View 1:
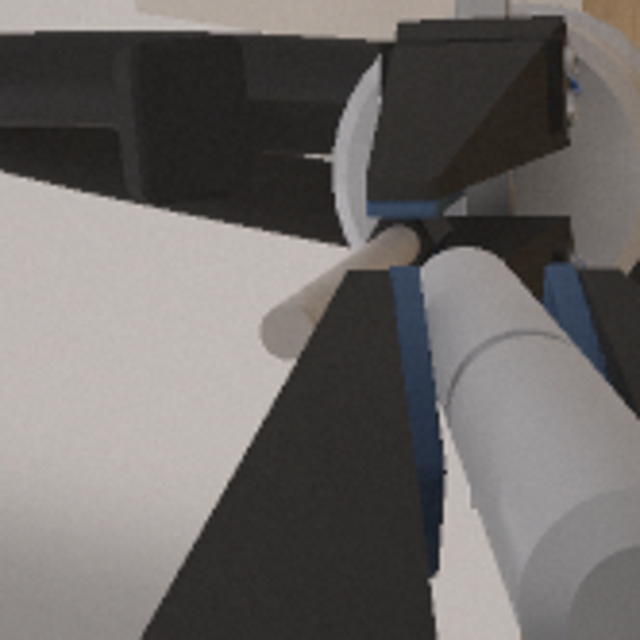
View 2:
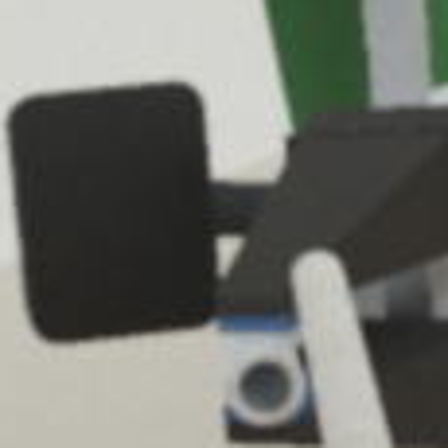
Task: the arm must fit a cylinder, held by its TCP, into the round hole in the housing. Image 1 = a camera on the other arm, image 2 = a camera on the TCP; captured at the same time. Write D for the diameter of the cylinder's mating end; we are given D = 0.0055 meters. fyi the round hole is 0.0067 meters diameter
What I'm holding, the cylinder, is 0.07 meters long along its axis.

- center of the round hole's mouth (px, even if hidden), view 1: [463, 302]
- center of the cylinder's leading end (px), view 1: [286, 333]
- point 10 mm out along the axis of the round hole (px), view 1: [451, 281]
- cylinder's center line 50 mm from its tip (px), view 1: [392, 251]
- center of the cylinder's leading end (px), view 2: [317, 275]
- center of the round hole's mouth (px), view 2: [265, 387]
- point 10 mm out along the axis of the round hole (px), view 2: [270, 405]
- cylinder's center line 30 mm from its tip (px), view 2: [348, 404]
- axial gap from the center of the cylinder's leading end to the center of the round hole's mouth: 15.1 mm
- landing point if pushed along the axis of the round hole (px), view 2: [306, 258]
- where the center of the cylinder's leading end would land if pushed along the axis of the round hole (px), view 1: [284, 370]
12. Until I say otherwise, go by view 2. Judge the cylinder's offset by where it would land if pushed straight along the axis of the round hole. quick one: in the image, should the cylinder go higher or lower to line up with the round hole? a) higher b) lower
b
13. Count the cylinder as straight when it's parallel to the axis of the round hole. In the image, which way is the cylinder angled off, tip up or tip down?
Tip up
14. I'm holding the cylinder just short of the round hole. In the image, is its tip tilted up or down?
Up
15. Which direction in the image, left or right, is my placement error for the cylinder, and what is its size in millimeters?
Right, 4.6 mm
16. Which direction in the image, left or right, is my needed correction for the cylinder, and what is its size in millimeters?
Left, 4.6 mm
